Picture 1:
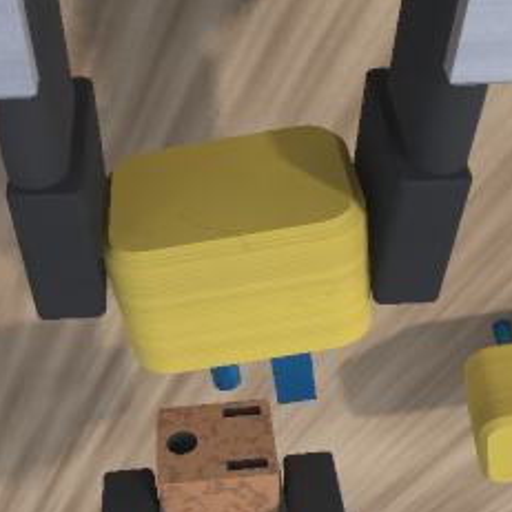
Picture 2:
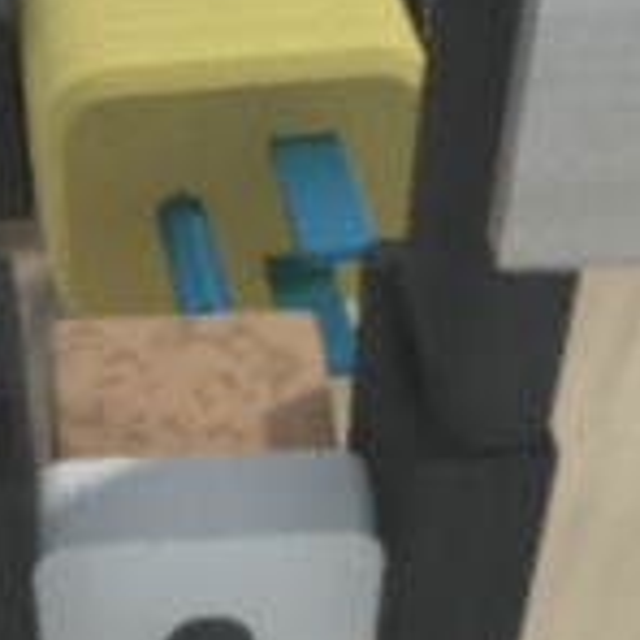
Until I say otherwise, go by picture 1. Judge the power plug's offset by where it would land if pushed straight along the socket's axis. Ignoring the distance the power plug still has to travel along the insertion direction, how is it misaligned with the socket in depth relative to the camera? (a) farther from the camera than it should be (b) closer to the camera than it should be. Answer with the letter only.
a
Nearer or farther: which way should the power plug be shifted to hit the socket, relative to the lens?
Nearer
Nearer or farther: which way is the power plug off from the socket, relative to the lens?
Farther
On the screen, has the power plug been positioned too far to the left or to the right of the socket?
It has been positioned too far to the right.
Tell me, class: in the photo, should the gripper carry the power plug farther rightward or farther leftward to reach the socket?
It should carry it farther leftward.
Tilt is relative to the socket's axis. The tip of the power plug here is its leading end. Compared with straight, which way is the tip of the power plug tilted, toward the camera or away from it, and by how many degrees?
Away from the camera, 3°
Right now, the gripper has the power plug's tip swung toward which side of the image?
Right
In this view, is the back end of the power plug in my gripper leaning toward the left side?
Yes
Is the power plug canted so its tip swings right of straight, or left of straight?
Right
